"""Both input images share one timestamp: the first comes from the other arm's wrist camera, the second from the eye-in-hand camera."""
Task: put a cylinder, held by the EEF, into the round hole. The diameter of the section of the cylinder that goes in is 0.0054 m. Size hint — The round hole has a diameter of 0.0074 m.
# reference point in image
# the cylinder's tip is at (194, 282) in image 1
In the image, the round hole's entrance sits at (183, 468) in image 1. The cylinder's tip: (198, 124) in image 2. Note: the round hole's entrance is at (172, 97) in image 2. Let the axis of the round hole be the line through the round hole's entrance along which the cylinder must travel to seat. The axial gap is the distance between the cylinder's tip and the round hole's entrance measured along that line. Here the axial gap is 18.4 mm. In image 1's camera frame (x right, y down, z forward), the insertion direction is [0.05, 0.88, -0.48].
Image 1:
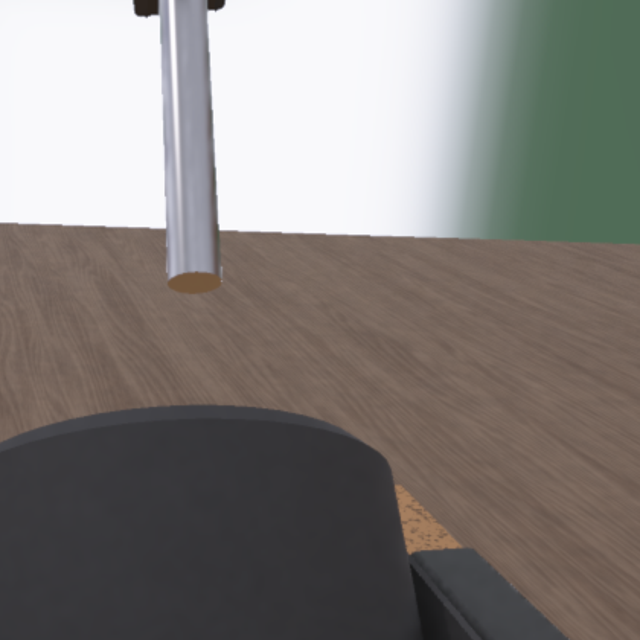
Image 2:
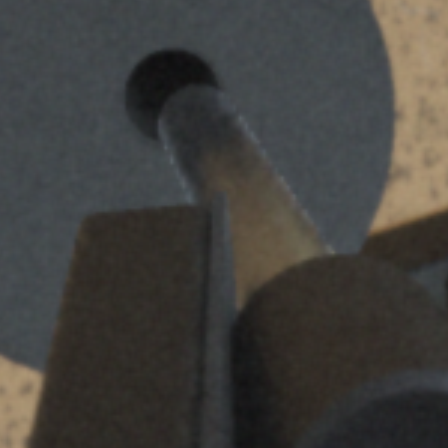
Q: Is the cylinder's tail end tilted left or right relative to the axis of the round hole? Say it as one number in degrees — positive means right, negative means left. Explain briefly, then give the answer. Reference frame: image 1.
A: Tip at (194, 282)
30 mm back along its center line: (184, 34)
If it were straight, that would be at (171, 51)
The difference has a component of 14.4 px right
At about 8.99 px/mm, that's 14.4 / 8.99 = 1.6 mm
Its tail end leans asin(1.6 / 30) = 3° that way, so its tip points left
Answer: 3
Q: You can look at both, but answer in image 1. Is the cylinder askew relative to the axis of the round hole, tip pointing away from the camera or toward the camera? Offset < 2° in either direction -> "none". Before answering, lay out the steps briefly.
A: Tip at (194, 282)
30 mm back along its center line: (184, 34)
If it were straight, that would be at (171, 51)
The difference has a component of 15.7 px toward the camera
At about 6.19 px/mm, that's 15.7 / 6.19 = 2.5 mm
Its tail end leans asin(2.5 / 30) = 5° that way, so its tip points away from the camera
Answer: away
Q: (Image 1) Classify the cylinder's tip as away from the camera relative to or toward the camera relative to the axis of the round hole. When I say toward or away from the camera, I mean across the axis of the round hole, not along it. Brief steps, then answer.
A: Image 1: tip at (194, 282), round hole at (183, 468)
Image 2: tip at (198, 124), round hole at (172, 97)
Let g be the gap along the axis, d the offset away from image 1's camera, and s the offset to the right in image 1
s ≈ 2.8 mm
In image 1 it looks 17.9 mm out along the axis: 0.95 g - 0.32 d = 17.9
In image 2 it looks 1.6 mm across the axis (right is positive): -1.0 d + 0.05 s = 1.6
Solving: g = 18.4 mm, d = -1.5 mm
Answer: toward
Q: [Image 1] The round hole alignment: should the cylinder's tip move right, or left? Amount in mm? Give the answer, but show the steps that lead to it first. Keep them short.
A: Tip at (194, 282), round hole at (183, 468)
Gap along the axis ≈ 18.4 mm
Pushed straight in, it lands at (213, 460)
Its miss has a component of 30.6 px right
Scale that way ≈ 11.03 px/mm
Offset = 30.6 / 11.03 = 2.8 mm
Answer: 2.8 mm left
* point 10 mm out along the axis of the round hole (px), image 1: (174, 369)
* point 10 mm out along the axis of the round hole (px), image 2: (174, 132)
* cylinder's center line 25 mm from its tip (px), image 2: (250, 218)
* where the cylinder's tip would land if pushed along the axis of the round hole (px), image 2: (190, 60)
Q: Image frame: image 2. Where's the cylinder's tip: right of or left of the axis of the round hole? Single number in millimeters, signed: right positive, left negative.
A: 1.4
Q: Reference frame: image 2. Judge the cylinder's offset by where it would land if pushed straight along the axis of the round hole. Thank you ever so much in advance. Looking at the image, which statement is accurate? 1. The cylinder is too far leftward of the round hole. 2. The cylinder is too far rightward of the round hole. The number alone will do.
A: 2
